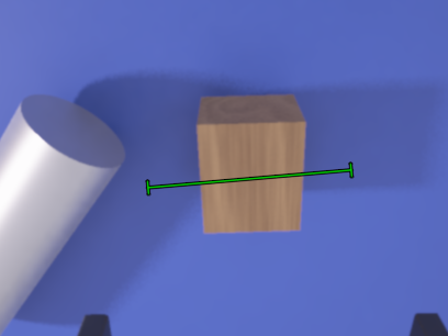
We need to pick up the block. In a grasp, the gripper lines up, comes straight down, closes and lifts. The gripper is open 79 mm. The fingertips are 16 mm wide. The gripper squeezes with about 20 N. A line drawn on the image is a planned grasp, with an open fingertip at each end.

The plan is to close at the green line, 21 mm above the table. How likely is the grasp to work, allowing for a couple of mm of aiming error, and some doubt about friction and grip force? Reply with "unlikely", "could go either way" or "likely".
likely
